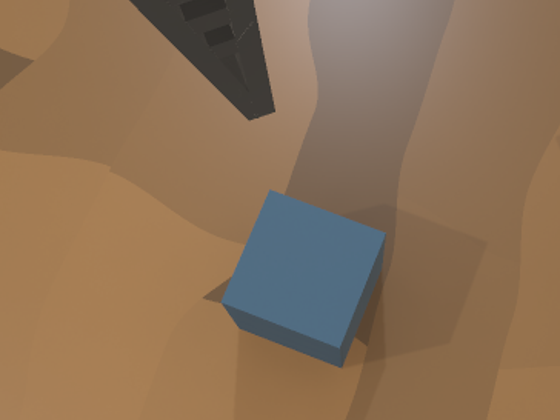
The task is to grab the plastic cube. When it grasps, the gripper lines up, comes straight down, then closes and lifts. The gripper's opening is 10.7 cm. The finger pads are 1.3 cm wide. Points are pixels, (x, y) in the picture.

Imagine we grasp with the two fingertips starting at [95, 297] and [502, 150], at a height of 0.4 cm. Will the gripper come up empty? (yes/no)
yes
